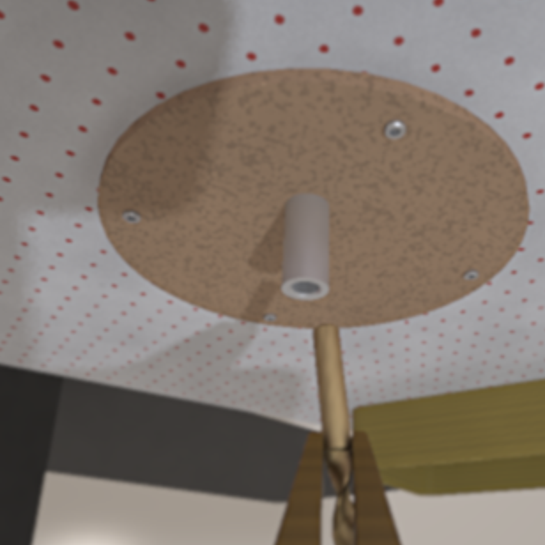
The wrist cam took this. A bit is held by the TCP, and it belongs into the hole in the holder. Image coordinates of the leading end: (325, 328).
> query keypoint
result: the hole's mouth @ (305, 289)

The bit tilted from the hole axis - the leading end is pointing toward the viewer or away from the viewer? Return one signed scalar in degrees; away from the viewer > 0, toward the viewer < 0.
-0.4
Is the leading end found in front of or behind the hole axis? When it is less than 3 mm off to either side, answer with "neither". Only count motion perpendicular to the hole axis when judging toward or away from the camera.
neither
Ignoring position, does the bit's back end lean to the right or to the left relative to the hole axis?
Right
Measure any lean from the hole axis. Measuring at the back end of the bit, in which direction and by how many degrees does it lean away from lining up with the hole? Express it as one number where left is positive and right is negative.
-6.0°
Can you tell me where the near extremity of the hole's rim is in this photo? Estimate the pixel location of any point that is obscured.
(305, 282)
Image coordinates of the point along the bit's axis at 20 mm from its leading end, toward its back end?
(334, 417)
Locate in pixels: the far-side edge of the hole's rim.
(305, 295)
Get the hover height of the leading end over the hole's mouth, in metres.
0.009 m
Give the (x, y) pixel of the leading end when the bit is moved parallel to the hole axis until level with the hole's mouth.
(325, 289)
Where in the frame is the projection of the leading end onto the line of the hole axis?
(304, 327)
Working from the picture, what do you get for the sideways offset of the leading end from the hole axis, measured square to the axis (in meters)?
0.005 m
